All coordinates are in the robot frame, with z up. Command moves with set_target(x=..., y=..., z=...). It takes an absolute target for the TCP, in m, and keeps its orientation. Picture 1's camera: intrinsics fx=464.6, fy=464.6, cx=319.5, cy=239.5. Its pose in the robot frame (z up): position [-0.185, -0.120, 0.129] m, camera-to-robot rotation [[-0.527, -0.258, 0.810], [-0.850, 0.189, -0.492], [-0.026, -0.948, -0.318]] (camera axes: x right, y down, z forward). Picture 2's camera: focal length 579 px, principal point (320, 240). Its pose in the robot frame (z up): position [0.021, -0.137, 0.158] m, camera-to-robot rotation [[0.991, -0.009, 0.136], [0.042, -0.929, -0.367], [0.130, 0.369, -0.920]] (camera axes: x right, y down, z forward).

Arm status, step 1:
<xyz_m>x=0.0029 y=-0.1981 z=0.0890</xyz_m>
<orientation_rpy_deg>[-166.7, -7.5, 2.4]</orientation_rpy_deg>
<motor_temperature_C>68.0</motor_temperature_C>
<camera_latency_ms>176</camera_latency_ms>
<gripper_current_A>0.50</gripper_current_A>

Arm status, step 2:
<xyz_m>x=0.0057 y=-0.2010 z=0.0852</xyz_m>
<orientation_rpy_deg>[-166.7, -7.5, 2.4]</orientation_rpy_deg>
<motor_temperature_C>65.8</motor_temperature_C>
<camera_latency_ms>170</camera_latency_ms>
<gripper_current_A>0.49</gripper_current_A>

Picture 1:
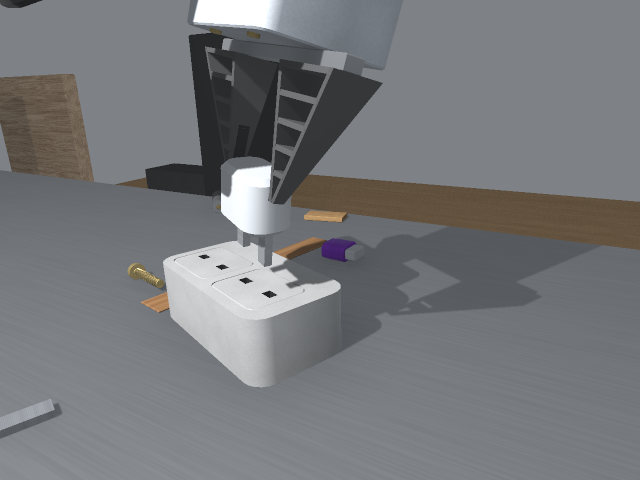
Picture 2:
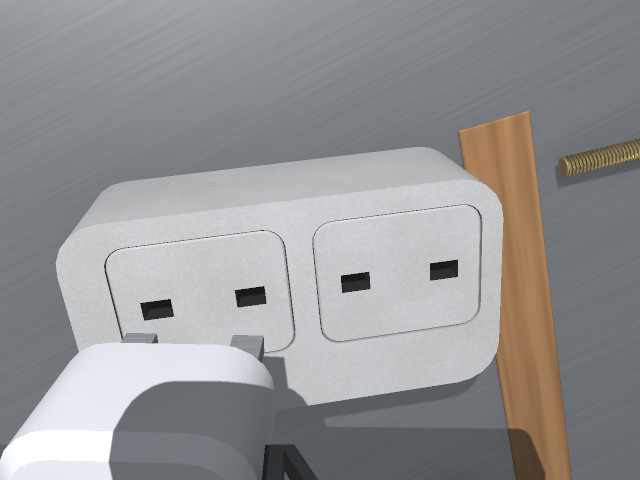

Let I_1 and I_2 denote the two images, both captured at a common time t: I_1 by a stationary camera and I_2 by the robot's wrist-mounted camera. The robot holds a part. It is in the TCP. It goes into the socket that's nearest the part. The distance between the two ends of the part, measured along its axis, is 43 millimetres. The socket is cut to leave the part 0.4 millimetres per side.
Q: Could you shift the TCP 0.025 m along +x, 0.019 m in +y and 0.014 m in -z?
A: set_target(x=0.0307, y=-0.1820, z=0.0712)
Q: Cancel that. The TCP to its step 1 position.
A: set_target(x=0.0029, y=-0.1981, z=0.0890)
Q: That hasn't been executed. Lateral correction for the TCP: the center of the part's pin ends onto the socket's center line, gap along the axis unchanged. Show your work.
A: Now at x=0.0057 y=-0.2010 z=0.0852
Move by x=0.0007 y=-0.0007 z=0.0000
x: 0.0057 + 0.0007 = 0.0064
y: -0.2010 - 0.0007 = -0.2017
z: 0.0852 + 0.0000 = 0.0852
Final answer: set_target(x=0.0064, y=-0.2017, z=0.0852)
